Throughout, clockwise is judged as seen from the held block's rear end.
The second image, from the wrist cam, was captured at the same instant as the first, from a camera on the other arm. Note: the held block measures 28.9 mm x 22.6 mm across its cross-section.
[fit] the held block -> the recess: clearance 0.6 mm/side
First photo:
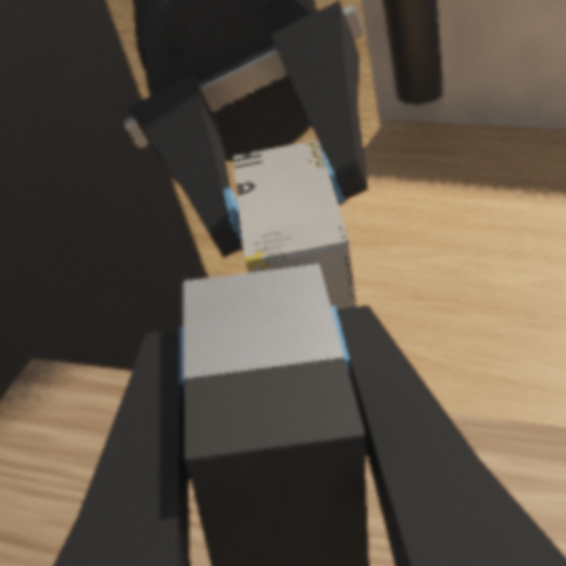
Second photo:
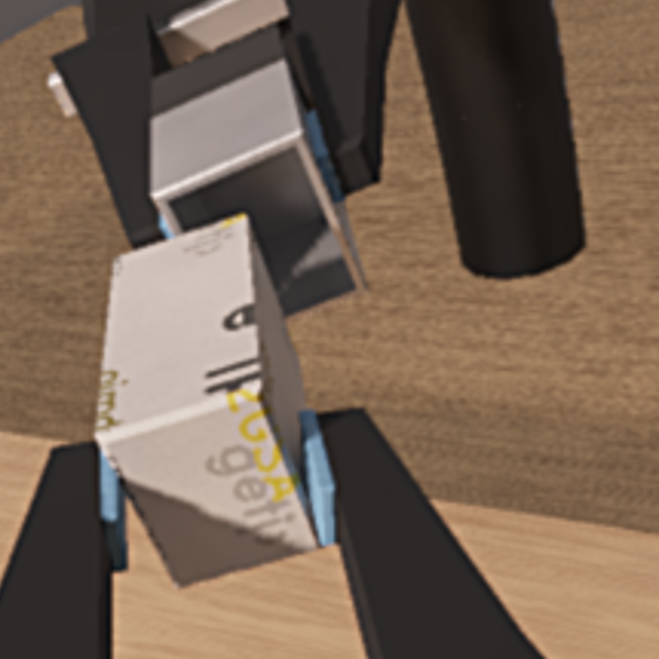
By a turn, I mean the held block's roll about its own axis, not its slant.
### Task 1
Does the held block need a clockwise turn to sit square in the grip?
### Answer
yes
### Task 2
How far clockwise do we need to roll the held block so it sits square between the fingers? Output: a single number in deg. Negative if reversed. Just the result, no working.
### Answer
14.1
